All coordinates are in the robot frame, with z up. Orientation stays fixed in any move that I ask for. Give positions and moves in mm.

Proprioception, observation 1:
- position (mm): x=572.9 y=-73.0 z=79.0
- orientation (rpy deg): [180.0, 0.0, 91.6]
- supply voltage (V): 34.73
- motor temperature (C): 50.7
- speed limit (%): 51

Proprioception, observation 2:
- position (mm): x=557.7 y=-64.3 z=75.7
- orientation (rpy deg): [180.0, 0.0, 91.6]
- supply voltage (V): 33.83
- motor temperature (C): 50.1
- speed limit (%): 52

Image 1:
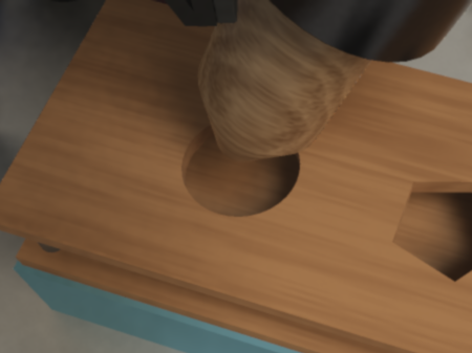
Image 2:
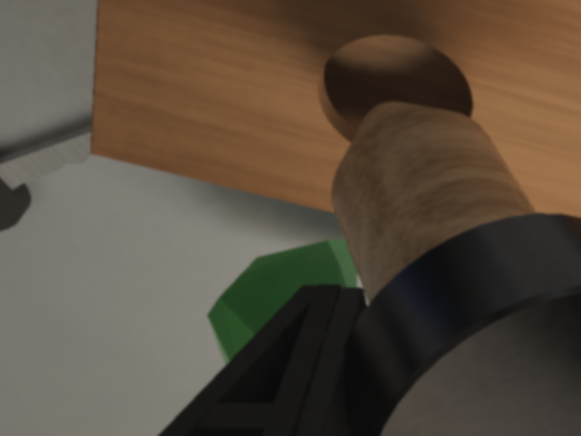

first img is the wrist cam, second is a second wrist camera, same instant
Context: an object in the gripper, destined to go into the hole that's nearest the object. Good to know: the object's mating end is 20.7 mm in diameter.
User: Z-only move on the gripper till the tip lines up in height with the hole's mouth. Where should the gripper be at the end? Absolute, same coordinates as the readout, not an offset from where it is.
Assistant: x=557.7 y=-64.3 z=70.2
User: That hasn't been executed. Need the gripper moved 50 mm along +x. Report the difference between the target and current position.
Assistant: x=50.0 y=0.0 z=0.0
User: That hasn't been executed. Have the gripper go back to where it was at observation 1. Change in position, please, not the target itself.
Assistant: x=15.2 y=-8.7 z=3.3
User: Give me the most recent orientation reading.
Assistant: [180.0, 0.0, 91.6]
